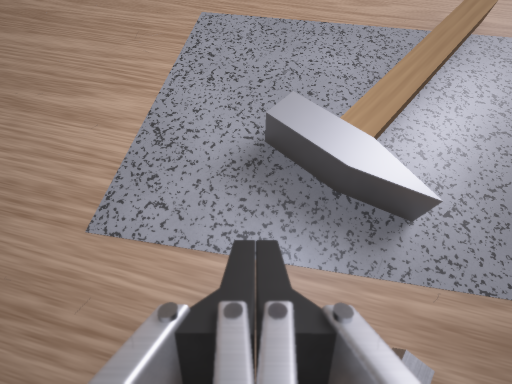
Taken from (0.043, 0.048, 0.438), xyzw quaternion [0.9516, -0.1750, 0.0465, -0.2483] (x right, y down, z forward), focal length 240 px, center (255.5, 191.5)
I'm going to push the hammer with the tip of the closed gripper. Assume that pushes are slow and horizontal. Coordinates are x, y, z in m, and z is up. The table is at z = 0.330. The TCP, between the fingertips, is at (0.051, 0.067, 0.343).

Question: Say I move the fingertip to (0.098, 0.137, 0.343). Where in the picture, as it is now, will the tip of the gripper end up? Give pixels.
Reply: (289, 115)

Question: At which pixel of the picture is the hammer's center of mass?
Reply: (346, 134)

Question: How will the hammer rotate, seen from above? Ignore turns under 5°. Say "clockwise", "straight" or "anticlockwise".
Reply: clockwise

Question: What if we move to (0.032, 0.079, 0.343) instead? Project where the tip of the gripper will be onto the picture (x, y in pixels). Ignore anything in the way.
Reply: (200, 253)

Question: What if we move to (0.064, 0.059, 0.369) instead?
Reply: (309, 255)
